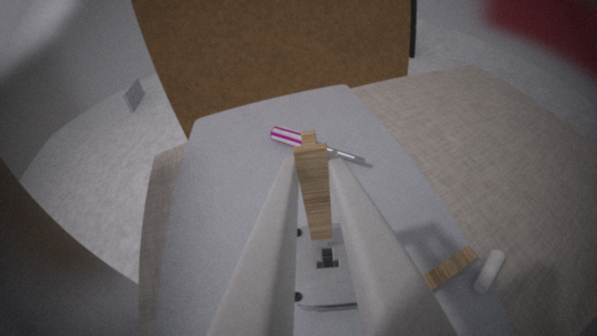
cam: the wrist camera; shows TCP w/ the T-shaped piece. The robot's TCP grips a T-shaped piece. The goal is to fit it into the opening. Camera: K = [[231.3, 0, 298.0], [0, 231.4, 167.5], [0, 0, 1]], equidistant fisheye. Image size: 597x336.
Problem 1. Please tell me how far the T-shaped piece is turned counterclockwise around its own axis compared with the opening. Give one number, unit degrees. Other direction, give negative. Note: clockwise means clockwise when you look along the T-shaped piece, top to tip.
2
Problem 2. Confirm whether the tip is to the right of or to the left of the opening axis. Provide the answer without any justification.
Left
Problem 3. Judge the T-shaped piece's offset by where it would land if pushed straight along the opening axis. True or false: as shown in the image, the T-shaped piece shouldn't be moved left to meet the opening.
True
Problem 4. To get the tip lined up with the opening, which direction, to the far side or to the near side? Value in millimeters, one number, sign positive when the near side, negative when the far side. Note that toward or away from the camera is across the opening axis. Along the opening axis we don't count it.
14
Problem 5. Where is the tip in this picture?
(321, 230)
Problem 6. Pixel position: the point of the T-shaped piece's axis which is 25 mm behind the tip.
(318, 207)
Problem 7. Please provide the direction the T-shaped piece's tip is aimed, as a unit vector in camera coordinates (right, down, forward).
[0.14, 0.71, 0.69]
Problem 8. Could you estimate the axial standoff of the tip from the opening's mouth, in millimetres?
11
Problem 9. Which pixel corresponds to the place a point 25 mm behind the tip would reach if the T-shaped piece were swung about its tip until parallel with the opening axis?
(318, 207)
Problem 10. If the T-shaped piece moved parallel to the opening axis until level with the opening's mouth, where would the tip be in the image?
(322, 239)
